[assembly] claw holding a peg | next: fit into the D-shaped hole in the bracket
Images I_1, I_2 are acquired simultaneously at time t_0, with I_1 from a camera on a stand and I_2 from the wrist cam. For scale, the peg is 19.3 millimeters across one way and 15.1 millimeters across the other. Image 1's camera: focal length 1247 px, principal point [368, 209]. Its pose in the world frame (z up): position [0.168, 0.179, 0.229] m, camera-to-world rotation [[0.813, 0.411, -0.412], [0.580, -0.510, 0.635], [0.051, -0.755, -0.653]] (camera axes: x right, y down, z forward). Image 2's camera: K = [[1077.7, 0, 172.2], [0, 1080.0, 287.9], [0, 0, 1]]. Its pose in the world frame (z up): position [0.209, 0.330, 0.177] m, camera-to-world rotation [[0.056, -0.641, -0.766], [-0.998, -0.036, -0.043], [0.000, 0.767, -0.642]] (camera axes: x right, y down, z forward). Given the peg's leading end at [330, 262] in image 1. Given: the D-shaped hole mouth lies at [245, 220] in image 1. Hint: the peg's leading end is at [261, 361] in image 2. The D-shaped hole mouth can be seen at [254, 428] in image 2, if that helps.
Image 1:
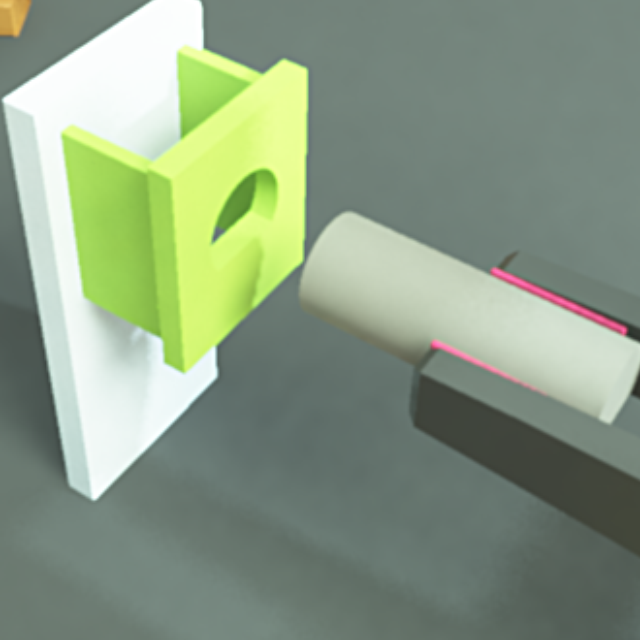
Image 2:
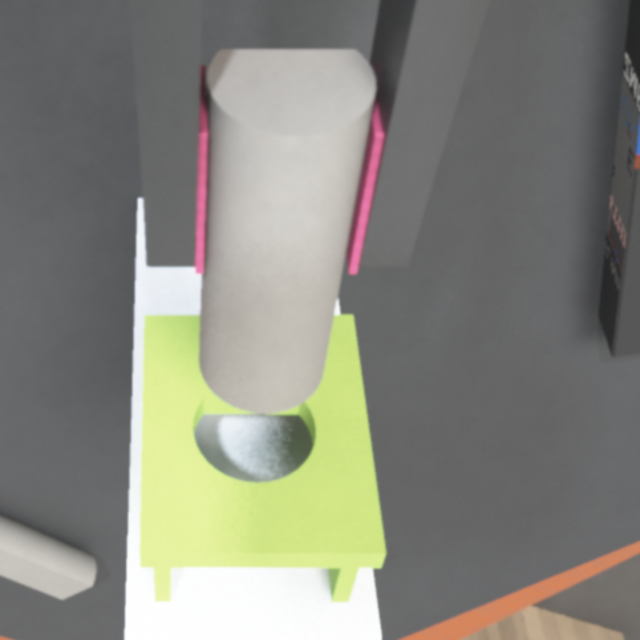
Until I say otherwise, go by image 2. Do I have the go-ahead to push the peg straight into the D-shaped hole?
Yes. It's lined up and straight, so push it straight in.
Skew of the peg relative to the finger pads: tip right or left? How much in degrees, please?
0 degrees
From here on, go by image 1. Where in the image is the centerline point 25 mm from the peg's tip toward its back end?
[454, 322]
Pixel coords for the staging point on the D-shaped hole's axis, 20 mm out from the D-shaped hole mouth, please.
[338, 264]
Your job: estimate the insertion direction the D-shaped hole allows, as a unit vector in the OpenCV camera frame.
[-0.84, -0.38, 0.38]
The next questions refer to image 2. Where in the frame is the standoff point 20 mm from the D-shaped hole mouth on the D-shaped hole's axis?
[262, 356]
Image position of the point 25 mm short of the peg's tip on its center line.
[273, 252]
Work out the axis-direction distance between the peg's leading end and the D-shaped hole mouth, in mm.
18.4 mm
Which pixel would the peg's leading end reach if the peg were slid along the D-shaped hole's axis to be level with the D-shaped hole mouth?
[254, 426]
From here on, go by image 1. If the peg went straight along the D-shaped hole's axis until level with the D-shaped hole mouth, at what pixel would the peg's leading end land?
[245, 222]
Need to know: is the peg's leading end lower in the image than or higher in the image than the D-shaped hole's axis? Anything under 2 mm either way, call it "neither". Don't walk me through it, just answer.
neither
